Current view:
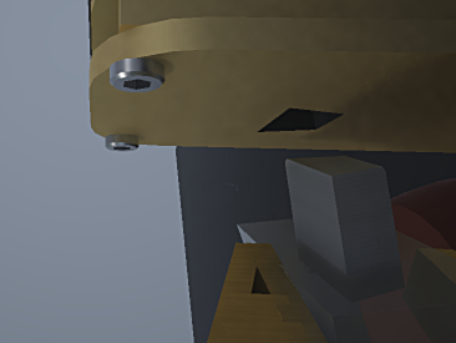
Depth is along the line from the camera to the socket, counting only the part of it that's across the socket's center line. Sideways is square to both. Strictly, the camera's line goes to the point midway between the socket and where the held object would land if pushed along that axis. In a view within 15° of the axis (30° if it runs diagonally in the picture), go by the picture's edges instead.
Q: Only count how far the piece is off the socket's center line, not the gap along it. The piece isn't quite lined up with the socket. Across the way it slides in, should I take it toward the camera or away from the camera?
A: away
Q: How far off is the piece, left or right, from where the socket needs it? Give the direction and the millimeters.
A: 3.2 mm right
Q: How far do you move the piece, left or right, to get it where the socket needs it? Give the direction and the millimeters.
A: 3.2 mm left
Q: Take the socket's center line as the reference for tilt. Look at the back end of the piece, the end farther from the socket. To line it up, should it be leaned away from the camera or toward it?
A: Toward it
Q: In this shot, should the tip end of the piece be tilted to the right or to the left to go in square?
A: It should be tilted to the left.
